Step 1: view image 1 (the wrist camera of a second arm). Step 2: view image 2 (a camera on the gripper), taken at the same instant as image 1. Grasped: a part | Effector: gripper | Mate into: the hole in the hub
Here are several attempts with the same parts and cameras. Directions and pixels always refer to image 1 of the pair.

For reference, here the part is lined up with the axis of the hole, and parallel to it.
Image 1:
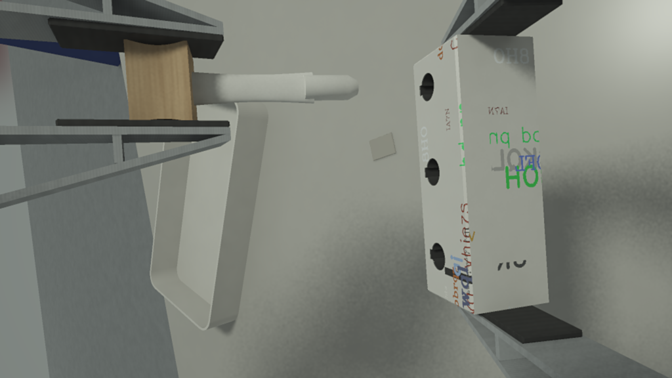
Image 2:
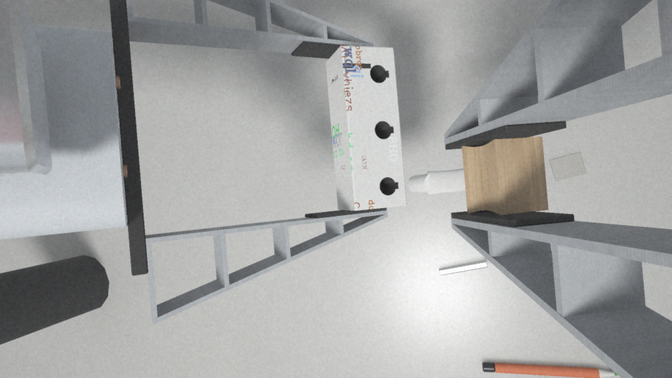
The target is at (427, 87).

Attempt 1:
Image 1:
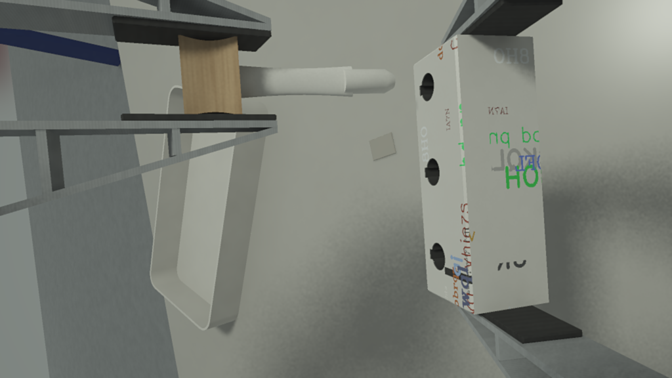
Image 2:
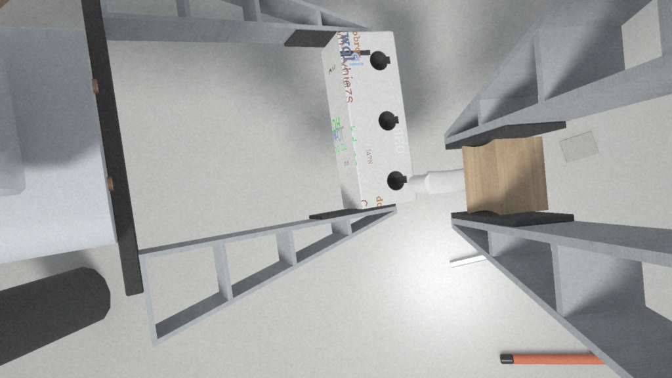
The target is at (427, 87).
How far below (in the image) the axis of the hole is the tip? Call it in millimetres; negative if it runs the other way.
-1.9
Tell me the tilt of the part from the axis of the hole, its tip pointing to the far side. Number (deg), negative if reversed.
0

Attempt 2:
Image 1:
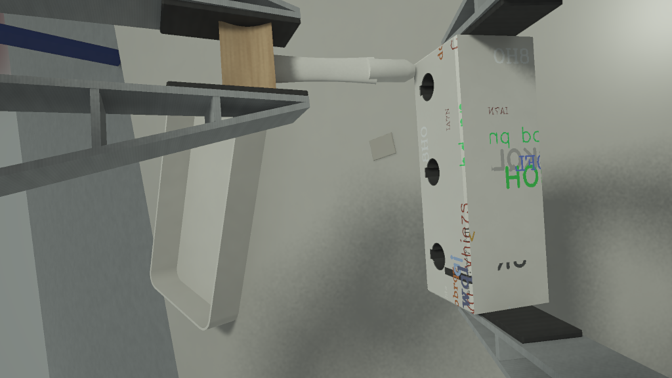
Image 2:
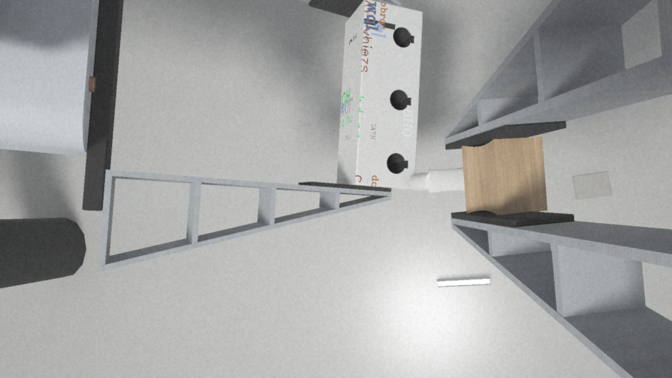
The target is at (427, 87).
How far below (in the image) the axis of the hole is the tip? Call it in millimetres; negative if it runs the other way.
-5.4
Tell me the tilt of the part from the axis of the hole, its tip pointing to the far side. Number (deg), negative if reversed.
0

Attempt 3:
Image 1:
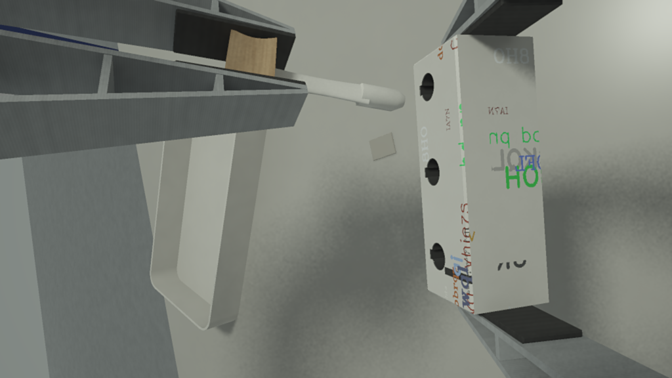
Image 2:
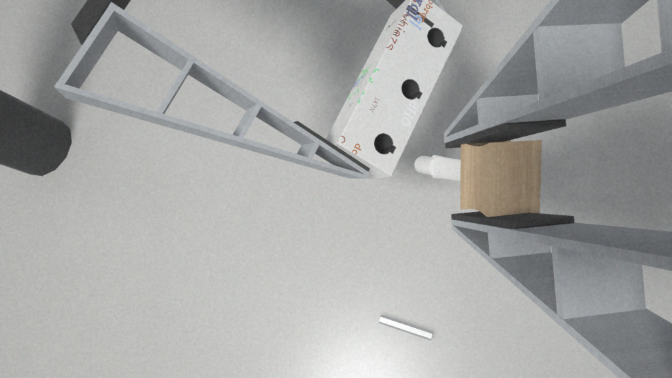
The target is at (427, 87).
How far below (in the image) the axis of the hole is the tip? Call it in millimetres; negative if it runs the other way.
5.0

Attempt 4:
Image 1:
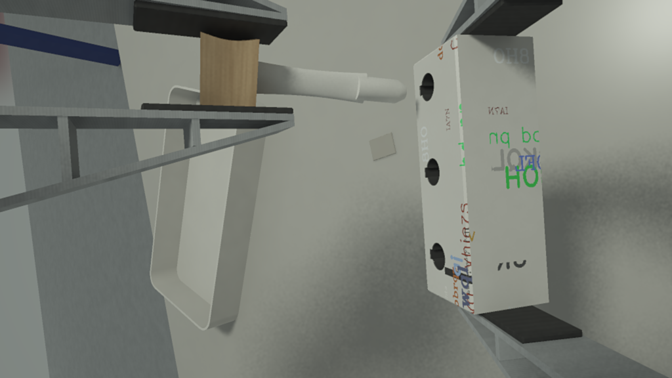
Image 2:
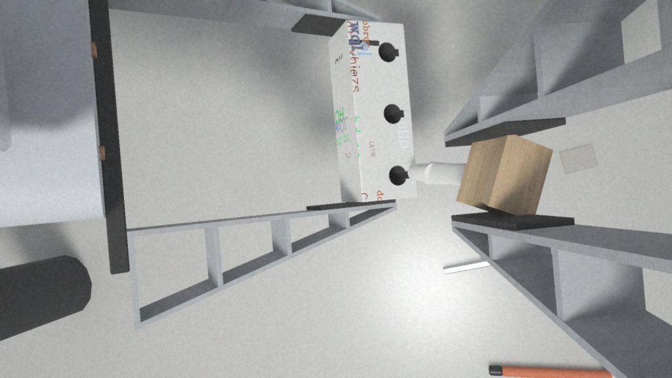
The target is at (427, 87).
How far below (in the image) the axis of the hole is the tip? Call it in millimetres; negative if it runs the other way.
1.8
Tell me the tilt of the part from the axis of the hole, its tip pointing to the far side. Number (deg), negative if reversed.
1

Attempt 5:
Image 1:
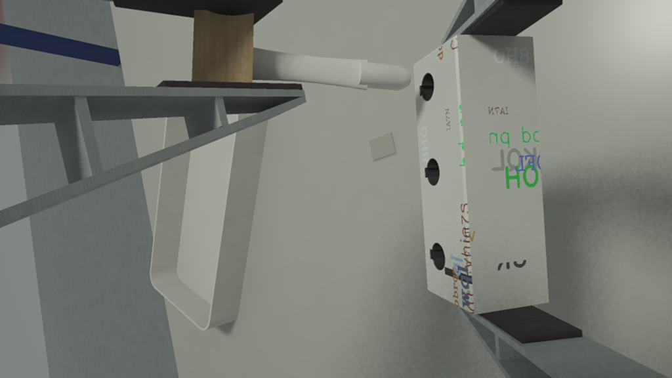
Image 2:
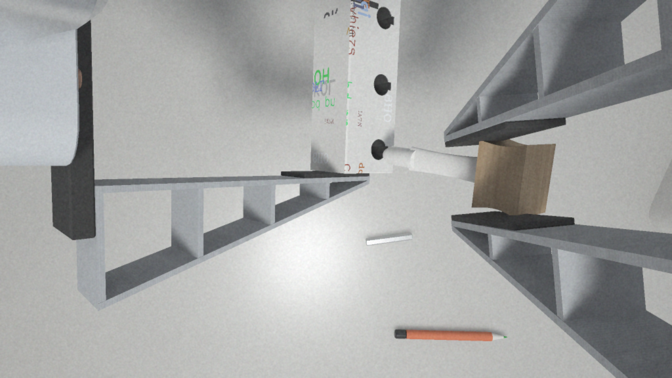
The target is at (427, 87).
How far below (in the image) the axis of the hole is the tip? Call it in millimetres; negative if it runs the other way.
-2.6
